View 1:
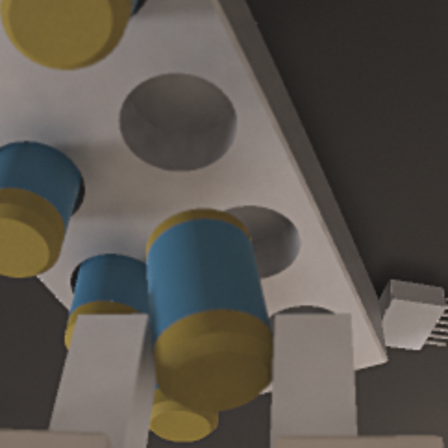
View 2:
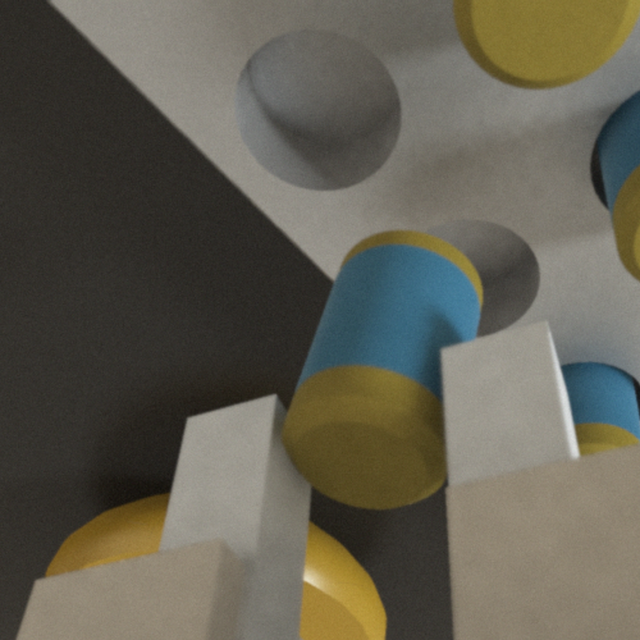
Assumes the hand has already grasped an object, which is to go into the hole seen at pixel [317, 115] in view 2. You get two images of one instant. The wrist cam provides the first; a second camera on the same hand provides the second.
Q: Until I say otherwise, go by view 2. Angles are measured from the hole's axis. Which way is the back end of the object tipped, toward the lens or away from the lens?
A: Away from the lens
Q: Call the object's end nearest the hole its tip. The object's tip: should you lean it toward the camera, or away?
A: away
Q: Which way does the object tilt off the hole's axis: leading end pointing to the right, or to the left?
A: Right
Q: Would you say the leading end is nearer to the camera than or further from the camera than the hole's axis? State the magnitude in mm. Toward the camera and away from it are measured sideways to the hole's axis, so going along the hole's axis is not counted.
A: 12.4 mm further
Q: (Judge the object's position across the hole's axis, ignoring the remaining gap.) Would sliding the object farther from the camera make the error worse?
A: Yes
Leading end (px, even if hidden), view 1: (198, 242)
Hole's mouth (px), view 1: (249, 244)
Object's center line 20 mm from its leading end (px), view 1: (209, 320)
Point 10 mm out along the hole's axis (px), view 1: (249, 276)
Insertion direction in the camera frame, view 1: [-0.06, -0.77, 0.63]
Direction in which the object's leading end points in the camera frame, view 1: [-0.21, -0.75, 0.62]
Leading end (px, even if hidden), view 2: (412, 281)
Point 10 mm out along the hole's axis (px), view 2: (309, 152)
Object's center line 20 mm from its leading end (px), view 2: (383, 384)
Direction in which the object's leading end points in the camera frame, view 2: [0.22, -0.78, 0.59]
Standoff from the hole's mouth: 18.1 mm
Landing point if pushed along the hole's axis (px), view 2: (416, 208)
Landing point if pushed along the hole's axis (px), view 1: (203, 184)
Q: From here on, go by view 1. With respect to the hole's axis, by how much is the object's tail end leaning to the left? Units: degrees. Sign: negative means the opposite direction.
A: -9
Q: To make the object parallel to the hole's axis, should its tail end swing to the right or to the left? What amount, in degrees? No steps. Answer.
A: 9° left
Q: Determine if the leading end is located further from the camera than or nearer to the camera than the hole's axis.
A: Nearer
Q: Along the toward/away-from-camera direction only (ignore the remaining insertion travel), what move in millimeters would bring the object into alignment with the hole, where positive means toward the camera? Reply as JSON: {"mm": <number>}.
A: {"mm": -17.3}
